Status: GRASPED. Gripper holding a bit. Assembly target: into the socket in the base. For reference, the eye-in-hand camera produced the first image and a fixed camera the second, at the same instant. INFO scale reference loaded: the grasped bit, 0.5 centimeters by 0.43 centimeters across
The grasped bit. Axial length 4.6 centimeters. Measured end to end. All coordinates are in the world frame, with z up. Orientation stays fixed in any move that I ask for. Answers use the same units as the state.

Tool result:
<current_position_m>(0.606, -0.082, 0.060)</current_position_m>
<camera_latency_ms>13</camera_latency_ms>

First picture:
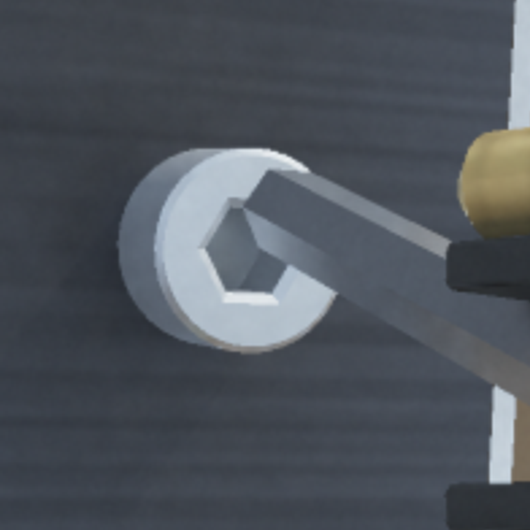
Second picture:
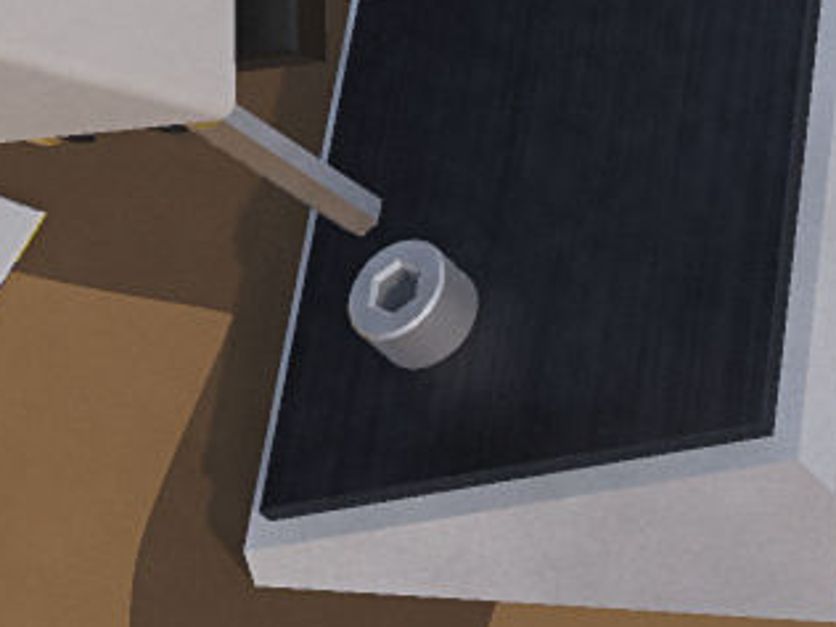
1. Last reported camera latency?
13 ms
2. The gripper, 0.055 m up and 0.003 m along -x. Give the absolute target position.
(0.603, -0.082, 0.115)
